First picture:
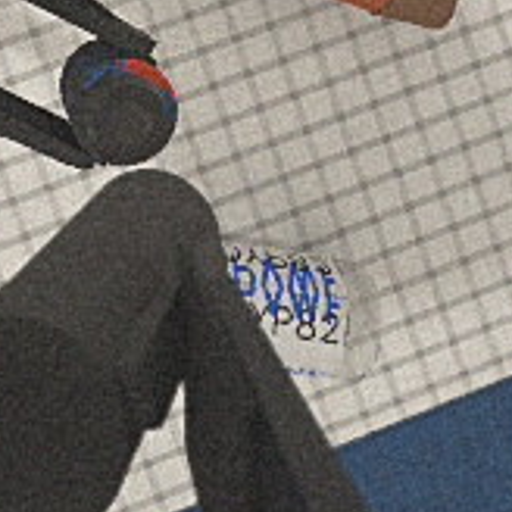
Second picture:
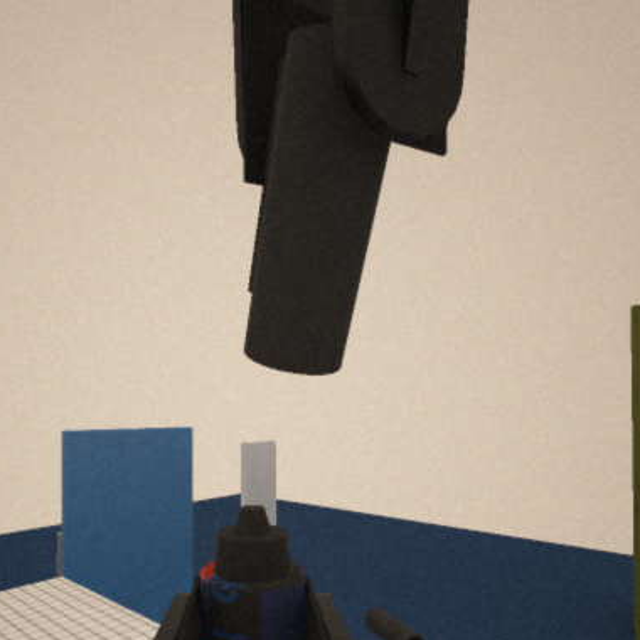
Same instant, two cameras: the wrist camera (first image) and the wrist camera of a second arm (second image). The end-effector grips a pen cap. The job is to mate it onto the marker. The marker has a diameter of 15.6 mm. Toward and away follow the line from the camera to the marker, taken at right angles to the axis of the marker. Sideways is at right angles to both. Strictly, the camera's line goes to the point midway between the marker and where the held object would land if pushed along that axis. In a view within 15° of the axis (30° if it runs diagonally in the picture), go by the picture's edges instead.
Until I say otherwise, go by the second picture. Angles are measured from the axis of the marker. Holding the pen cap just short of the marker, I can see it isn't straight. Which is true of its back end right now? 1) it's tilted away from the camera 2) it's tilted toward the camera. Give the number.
2
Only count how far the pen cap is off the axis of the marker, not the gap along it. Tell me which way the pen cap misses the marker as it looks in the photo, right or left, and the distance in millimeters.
Right, 8 millimeters
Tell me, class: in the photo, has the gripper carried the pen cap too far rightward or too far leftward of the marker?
It has carried it too far rightward.
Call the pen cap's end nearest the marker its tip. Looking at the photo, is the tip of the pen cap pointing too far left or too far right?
It's pointing too far left.
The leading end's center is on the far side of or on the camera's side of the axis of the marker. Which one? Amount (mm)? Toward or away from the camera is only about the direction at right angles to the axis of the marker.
2 mm to the far side
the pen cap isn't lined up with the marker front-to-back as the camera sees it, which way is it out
back, away from the camera
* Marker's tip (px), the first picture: (135, 130)
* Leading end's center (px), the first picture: (152, 236)
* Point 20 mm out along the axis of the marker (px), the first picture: (155, 162)
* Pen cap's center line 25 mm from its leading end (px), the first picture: (106, 303)
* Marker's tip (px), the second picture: (252, 507)
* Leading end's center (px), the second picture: (292, 359)
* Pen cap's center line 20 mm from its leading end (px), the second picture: (310, 257)
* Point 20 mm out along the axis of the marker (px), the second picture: (252, 406)
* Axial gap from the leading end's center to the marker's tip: 30 mm
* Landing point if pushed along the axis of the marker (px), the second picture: (291, 505)
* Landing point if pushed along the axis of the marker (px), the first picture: (123, 174)
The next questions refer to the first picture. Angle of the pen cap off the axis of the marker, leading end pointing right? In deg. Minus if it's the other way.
19
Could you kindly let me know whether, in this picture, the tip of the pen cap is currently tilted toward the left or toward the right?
The tip is tilted toward the right.
